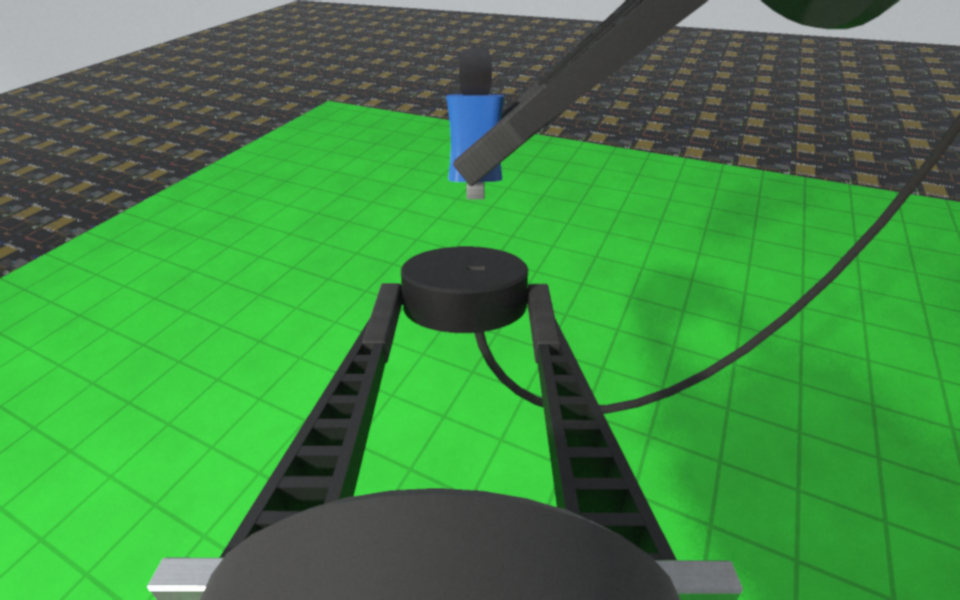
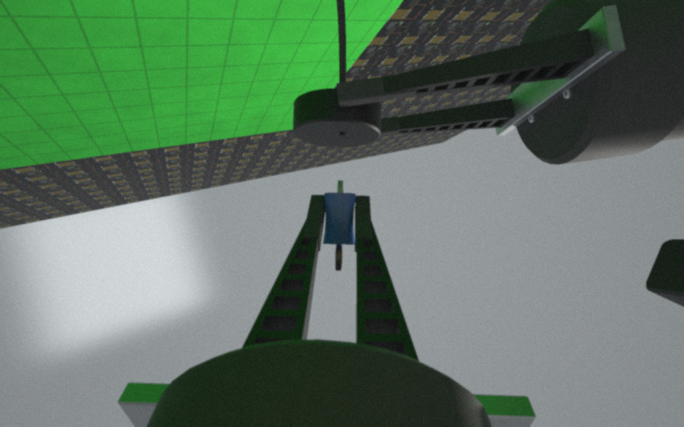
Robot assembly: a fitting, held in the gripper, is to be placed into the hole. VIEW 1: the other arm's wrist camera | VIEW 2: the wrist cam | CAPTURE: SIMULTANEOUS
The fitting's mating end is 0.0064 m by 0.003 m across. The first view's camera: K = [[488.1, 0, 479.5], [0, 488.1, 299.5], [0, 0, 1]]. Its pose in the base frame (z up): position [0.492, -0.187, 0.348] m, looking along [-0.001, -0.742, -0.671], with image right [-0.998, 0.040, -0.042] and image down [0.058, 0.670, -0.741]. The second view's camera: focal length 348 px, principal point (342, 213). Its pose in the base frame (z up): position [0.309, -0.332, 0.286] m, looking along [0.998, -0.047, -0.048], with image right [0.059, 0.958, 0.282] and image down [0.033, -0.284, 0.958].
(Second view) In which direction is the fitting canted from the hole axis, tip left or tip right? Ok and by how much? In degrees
0°
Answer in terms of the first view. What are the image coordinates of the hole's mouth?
(475, 268)
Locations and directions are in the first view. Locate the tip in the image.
(475, 198)
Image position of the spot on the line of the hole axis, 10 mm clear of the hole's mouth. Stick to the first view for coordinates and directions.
(475, 242)
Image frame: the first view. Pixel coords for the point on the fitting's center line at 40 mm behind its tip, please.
(475, 71)
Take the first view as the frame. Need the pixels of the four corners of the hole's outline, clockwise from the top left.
(466, 266), (485, 266), (485, 269), (466, 269)
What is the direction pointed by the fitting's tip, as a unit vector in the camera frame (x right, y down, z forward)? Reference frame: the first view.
[0.00, 0.91, 0.42]
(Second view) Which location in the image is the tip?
(340, 181)
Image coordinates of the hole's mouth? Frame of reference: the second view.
(341, 133)
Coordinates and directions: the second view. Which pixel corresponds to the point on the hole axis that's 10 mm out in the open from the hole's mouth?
(341, 151)
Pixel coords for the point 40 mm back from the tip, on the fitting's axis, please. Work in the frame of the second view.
(338, 258)
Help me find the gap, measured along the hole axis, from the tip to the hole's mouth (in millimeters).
25.9 mm
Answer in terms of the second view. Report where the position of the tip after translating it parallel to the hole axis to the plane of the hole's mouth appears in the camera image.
(341, 133)
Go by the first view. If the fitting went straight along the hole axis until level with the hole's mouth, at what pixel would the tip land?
(475, 268)
